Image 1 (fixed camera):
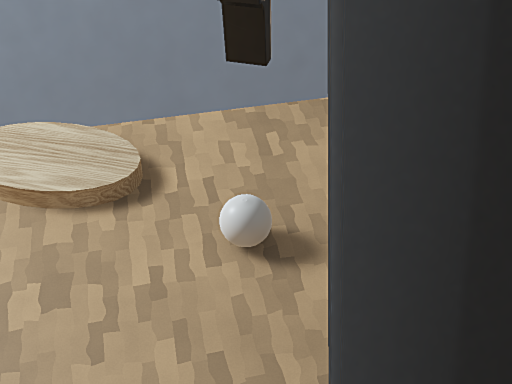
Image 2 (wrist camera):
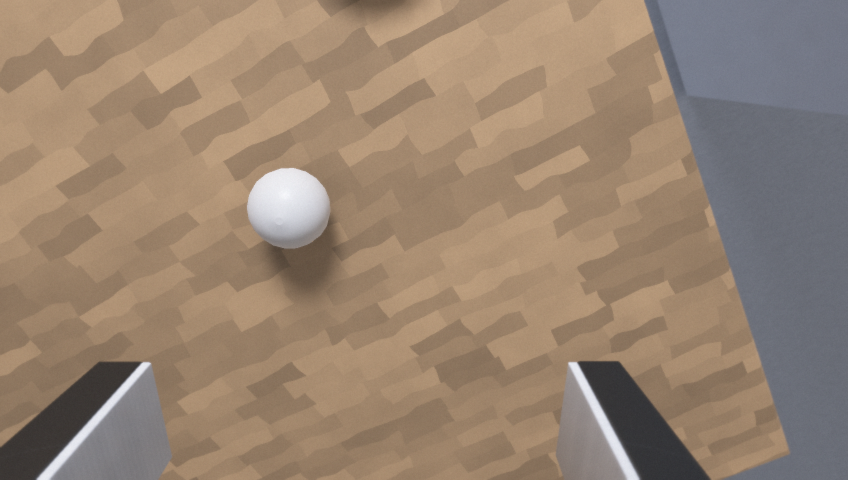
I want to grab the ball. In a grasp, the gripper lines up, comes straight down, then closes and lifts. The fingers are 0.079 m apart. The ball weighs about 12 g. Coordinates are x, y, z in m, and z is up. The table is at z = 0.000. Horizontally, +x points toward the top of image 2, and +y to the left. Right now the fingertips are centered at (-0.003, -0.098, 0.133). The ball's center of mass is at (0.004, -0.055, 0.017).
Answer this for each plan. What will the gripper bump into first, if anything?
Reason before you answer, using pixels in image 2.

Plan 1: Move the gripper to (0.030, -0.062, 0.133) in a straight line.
Path of the gripper's tip: (363, 410) to (150, 259)
Height above the table: 0.133 m to 0.133 m
Nothing is in the way.
Answer: Nothing
